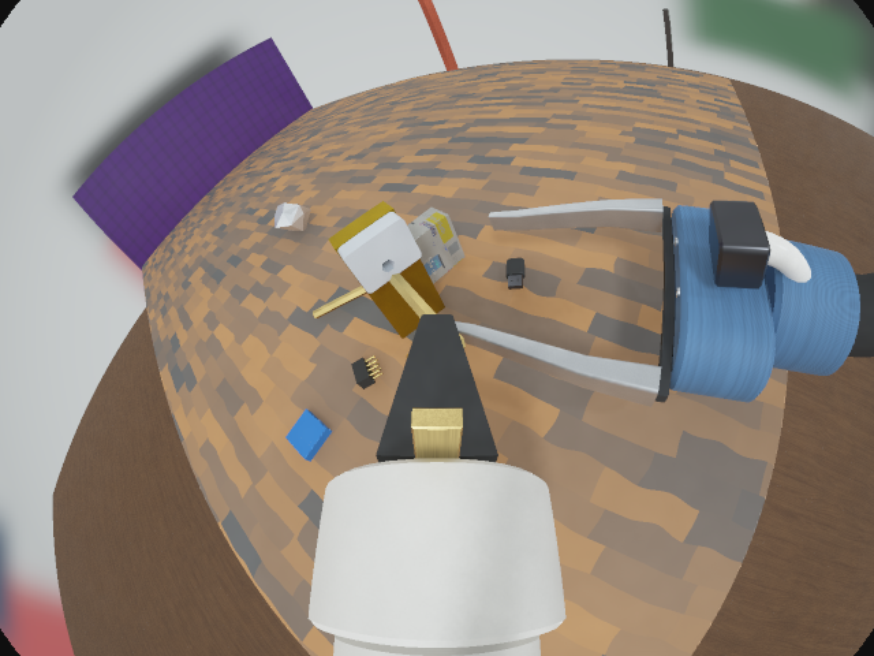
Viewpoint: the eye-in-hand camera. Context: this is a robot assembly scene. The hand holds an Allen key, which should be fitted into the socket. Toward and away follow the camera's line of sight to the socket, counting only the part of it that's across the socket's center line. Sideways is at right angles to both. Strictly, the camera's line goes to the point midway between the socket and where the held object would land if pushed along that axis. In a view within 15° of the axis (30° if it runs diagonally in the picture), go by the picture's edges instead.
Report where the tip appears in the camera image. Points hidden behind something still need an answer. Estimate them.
[395, 278]

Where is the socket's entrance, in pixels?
[388, 266]

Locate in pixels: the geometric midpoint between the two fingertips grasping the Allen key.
[437, 322]

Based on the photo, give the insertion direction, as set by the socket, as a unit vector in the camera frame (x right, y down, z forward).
[-0.50, -0.58, 0.64]

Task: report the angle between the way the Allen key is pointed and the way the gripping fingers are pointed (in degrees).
30

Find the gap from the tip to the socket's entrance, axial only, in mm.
6.1

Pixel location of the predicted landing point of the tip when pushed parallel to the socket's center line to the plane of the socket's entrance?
[391, 274]

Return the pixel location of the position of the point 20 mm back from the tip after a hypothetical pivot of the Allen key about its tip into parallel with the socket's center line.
[409, 294]

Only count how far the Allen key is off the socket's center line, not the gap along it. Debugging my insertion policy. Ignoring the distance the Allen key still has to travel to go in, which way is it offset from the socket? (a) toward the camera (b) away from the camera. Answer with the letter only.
b

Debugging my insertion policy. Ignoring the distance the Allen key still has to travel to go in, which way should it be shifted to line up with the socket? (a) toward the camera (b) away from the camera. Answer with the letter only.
a

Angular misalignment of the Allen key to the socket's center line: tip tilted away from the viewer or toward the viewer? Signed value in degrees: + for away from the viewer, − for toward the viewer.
0

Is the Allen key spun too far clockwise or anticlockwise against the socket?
clockwise

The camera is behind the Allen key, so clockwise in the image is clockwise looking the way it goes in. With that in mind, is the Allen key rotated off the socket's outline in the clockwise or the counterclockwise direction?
It's rotated off in the clockwise direction.
